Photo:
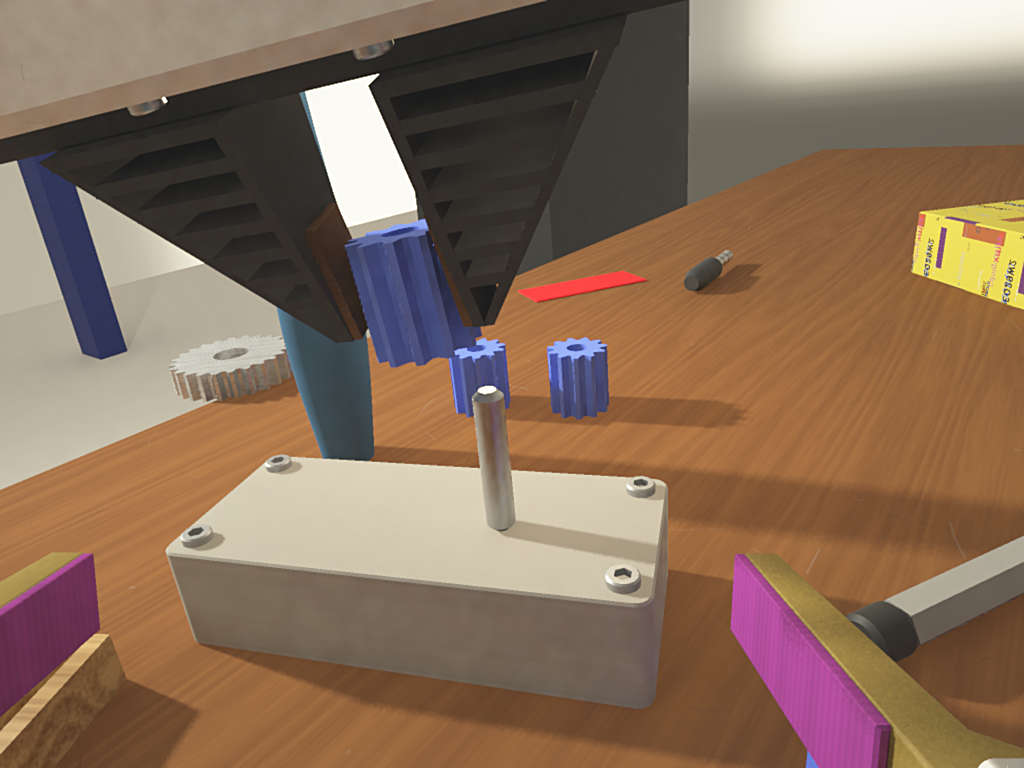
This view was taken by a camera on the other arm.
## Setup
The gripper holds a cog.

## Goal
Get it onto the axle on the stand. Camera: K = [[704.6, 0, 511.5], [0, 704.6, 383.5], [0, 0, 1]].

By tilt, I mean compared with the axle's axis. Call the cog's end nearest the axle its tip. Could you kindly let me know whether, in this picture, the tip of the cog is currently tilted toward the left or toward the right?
The tip is tilted toward the right.

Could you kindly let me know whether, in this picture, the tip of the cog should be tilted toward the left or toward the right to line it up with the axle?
The tip should be tilted toward the left.

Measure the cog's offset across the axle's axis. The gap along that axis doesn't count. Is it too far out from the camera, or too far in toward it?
Too far out from the camera, 8.2 mm.

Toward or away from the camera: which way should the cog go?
Toward the camera

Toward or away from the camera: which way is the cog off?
Away from the camera

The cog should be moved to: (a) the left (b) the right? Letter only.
b

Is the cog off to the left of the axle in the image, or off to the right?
It's off to the left.

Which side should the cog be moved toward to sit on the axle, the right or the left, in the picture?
right
